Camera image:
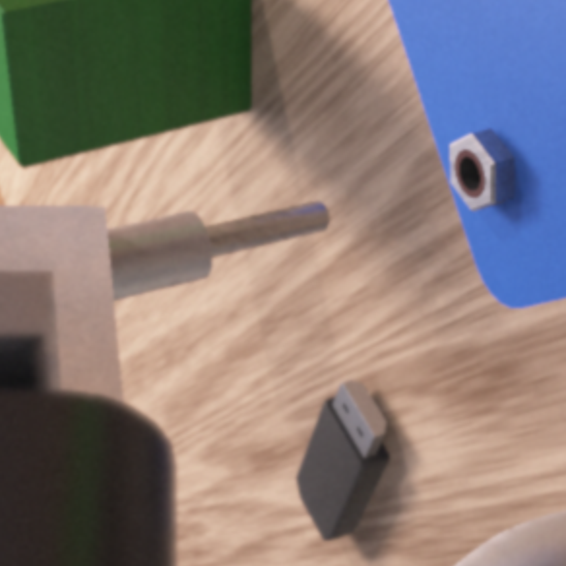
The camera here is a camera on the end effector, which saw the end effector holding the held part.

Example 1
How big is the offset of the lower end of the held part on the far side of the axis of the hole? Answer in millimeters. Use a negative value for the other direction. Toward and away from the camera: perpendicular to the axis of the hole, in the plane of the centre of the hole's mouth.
-0.5
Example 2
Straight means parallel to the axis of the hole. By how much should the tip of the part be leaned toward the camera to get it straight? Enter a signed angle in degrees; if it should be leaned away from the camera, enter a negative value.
2°
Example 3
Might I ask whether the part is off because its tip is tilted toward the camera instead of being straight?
No
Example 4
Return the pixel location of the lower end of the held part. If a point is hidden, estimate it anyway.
(324, 215)
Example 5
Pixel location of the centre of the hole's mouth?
(469, 173)
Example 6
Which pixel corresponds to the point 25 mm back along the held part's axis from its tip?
(143, 257)
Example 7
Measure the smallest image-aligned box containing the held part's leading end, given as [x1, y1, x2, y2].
[318, 204, 330, 225]
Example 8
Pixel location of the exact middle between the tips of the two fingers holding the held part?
(53, 254)
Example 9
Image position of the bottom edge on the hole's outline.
(474, 191)
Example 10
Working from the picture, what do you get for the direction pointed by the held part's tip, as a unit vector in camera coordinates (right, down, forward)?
[0.89, -0.22, 0.39]
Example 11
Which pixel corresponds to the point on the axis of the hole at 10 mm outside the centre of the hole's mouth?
(406, 192)
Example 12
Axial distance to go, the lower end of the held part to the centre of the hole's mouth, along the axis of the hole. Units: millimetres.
22.7 mm
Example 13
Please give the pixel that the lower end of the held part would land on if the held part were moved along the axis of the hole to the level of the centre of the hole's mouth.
(471, 172)
